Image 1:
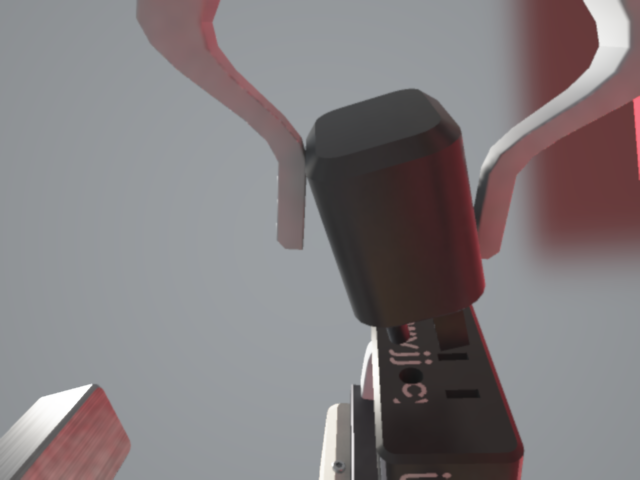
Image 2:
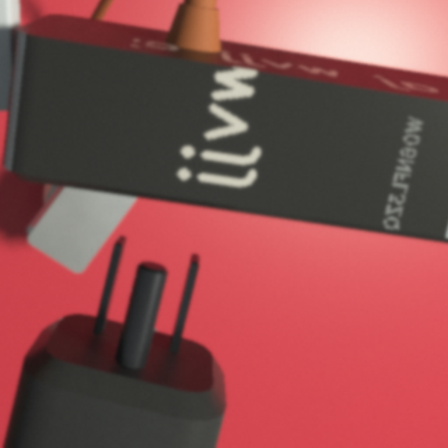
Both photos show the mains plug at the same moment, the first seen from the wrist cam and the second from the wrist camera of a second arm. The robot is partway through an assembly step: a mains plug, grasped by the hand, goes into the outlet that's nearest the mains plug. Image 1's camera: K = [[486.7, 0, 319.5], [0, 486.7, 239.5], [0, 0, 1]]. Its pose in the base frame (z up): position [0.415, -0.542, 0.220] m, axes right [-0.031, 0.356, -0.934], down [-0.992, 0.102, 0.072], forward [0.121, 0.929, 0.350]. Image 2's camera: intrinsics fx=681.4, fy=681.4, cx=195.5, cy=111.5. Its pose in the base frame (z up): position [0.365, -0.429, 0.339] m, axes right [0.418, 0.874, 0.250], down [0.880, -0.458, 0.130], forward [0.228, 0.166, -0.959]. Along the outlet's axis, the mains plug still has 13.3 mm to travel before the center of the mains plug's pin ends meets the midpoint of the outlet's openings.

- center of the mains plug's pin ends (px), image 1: (425, 332)
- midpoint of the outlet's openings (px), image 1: (435, 375)
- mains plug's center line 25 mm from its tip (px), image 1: (403, 243)
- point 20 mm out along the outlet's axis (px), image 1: (436, 306)
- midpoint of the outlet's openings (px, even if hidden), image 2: (172, 171)
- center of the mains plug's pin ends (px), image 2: (156, 255)
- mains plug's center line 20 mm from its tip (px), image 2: (126, 377)
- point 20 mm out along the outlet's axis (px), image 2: (153, 287)
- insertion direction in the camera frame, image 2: [0.16, -0.96, -0.22]
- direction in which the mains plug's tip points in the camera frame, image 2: [0.24, -0.97, -0.03]
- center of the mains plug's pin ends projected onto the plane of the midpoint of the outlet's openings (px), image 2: (169, 176)
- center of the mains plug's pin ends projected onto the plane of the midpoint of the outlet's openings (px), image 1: (425, 376)
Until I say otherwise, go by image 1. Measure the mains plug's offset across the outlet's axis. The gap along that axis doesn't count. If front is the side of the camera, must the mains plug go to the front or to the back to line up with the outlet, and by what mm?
To the back, 0.7 mm.
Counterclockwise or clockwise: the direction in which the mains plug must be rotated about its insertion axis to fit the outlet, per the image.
clockwise
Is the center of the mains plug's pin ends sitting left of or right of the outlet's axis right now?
left
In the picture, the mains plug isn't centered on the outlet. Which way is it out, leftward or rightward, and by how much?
Leftward, 2.4 mm
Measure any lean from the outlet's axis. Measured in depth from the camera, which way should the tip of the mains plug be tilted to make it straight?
Toward the camera
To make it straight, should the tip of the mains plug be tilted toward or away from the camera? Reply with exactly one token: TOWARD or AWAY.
TOWARD
